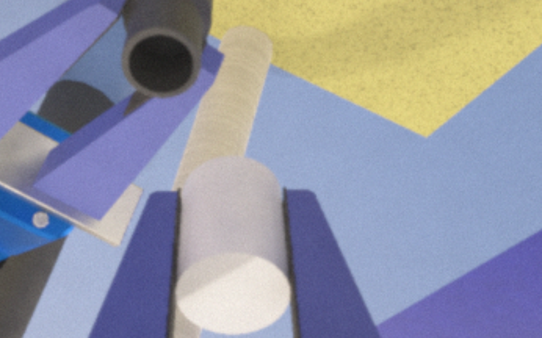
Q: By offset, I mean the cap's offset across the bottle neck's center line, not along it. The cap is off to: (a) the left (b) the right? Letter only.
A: b
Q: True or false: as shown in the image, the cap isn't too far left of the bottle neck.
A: True
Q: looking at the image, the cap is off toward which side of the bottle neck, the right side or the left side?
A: the right side
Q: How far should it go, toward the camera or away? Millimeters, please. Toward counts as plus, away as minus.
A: +27 mm
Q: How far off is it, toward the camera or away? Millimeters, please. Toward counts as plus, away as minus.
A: -27 mm
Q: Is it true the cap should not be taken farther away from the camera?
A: Yes
